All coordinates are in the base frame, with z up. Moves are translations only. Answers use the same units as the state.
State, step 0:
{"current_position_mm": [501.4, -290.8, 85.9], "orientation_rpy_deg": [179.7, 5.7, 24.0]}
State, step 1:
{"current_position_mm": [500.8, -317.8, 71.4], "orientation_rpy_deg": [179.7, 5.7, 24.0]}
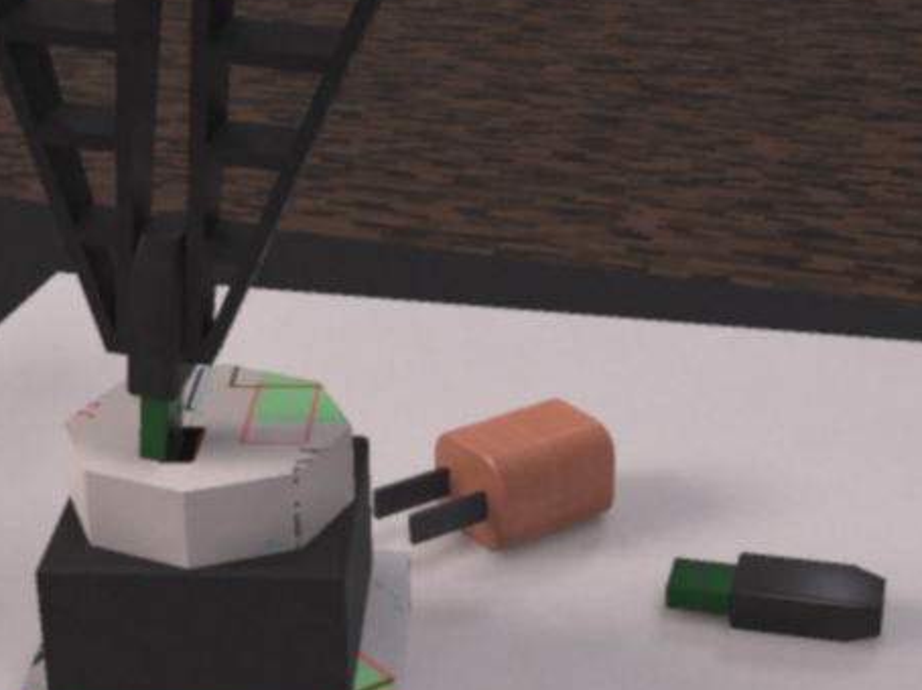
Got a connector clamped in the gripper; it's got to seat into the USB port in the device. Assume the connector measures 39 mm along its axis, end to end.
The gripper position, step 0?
[501.4, -290.8, 85.9]
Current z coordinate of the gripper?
71.4 mm
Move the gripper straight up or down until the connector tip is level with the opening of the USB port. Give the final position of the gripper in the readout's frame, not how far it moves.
[500.8, -317.8, 71.0]
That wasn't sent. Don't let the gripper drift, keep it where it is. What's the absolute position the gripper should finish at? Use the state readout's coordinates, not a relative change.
[500.8, -317.8, 71.4]
